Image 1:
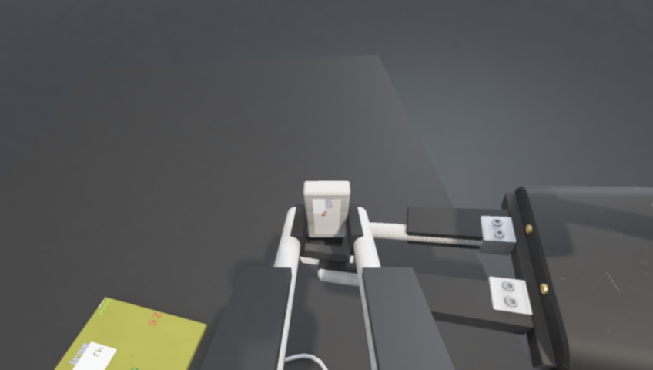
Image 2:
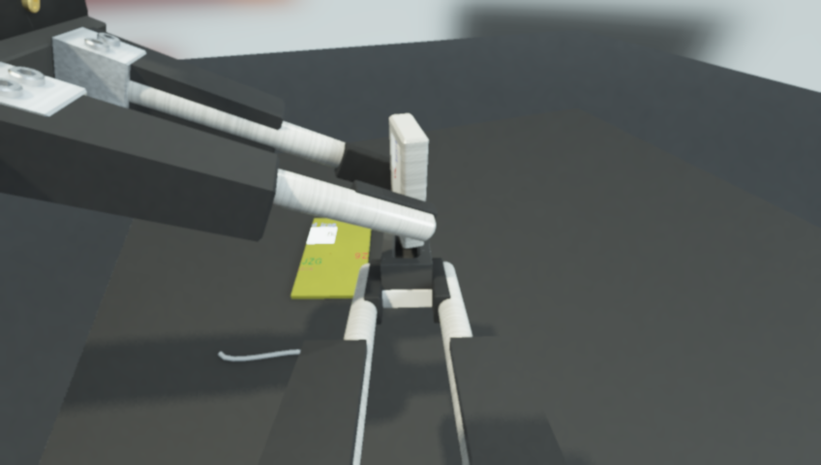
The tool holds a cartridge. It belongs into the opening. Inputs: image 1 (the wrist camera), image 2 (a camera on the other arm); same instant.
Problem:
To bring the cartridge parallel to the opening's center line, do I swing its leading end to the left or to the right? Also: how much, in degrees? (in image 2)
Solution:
Right, 1.0 deg

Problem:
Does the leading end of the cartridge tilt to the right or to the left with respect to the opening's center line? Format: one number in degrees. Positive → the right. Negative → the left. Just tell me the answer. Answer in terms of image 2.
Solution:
-1.0

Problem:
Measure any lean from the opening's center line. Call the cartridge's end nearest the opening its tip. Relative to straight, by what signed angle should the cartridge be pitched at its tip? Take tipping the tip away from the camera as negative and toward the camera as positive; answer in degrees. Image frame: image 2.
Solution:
+10.1°

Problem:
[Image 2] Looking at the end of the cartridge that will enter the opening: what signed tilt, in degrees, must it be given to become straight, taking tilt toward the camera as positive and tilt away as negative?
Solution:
10.1°

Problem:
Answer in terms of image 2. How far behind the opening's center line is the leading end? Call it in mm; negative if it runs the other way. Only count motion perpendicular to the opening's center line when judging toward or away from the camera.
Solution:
-3

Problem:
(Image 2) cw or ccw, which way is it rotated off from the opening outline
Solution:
ccw

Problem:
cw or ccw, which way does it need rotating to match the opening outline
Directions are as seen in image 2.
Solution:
cw
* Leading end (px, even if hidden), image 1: (326, 231)
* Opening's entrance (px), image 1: (323, 237)
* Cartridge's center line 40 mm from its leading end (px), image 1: (326, 195)
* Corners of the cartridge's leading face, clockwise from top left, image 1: (310, 227), (343, 227), (343, 236), (310, 236)
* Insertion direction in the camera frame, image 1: [0.19, 0.62, 0.76]
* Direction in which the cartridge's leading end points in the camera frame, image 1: [0.01, 0.62, 0.79]
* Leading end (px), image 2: (407, 231)
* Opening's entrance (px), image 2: (405, 241)
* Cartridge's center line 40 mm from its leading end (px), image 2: (407, 146)
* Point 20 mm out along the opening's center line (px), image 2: (405, 202)
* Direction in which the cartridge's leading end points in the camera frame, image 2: [0.00, 0.77, 0.64]
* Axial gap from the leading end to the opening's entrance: 7 mm
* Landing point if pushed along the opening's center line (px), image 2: (407, 245)
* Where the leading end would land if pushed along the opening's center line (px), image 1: (328, 237)
